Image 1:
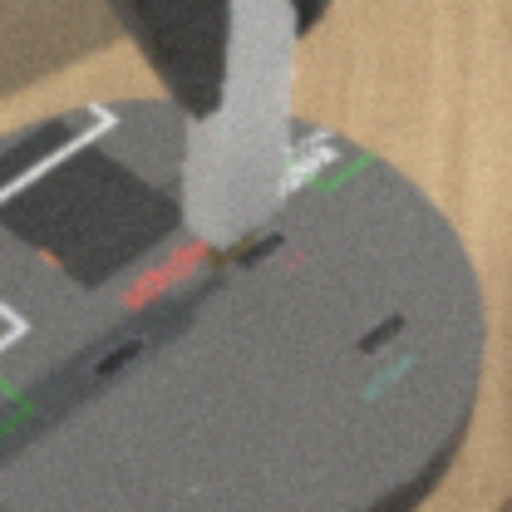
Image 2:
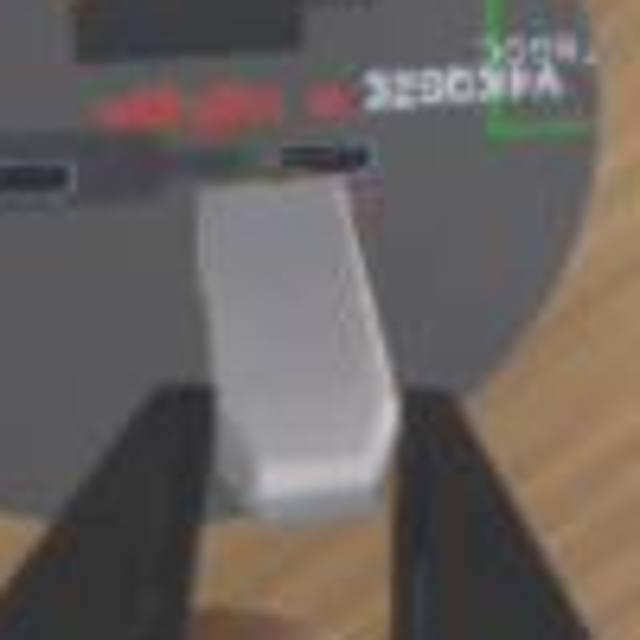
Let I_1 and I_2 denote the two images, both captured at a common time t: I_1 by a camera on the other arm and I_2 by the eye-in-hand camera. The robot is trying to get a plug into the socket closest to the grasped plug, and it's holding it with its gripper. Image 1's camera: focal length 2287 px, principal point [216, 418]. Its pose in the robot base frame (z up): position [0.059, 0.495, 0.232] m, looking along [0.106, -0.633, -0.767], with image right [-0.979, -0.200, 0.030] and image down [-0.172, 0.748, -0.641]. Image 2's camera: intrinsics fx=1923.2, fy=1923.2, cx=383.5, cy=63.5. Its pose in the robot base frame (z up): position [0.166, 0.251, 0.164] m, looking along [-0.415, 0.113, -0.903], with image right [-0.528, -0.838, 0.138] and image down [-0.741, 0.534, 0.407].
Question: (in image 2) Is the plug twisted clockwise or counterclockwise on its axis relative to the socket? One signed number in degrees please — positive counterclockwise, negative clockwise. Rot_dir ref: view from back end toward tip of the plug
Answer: 0

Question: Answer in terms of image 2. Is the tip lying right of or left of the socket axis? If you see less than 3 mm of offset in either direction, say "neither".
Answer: Left

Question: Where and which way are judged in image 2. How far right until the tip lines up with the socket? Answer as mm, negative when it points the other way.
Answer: +5.8

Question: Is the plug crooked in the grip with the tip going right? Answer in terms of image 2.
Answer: No
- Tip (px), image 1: [231, 253]
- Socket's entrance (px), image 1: [262, 250]
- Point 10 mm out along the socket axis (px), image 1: [265, 197]
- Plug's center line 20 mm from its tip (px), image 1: [237, 143]
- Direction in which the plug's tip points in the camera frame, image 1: [-0.03, 0.64, 0.77]
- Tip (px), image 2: [263, 179]
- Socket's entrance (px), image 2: [324, 159]
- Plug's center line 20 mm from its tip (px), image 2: [283, 294]
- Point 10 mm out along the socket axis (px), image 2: [337, 211]
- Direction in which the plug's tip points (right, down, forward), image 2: [-0.14, -0.41, 0.90]
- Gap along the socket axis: 3.5 mm
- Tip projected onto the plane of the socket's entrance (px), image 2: [260, 161]
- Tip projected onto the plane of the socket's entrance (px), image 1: [230, 271]
